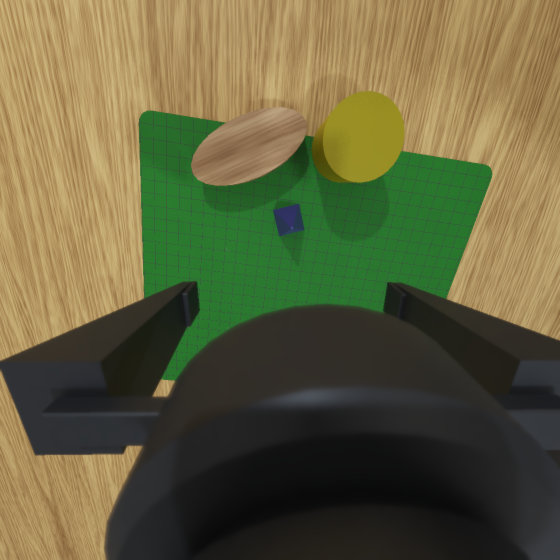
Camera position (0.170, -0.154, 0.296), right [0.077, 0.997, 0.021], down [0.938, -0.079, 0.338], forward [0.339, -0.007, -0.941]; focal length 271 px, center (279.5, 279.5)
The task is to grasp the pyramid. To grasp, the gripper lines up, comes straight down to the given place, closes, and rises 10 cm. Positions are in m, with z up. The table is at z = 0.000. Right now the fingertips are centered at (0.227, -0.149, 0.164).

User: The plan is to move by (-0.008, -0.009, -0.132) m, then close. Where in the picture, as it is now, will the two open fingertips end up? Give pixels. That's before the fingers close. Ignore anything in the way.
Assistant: (223, 235) and (324, 236)

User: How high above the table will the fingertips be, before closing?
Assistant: 0.032 m

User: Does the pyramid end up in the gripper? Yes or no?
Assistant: Yes
